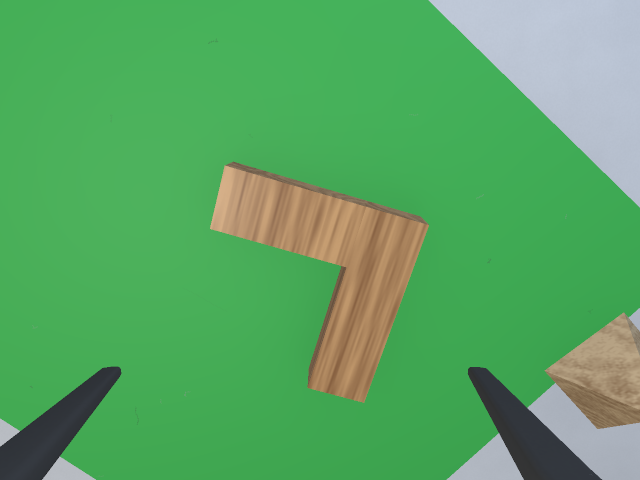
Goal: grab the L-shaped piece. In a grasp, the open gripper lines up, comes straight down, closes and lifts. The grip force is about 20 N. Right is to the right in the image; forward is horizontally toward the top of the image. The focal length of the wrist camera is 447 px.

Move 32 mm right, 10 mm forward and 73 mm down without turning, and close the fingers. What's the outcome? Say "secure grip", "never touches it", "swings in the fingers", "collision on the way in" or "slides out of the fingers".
secure grip

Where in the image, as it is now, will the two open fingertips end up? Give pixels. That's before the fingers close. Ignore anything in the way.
[256, 267] and [490, 267]
